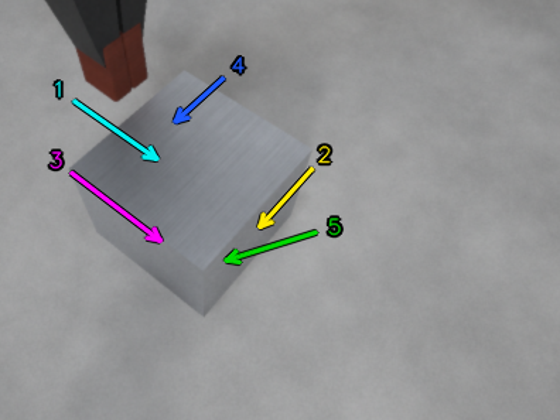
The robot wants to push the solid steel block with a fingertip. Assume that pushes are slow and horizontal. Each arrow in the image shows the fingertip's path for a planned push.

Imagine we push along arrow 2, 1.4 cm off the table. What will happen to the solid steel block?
It slides, and turns clockwise by about 30° (seen from above).
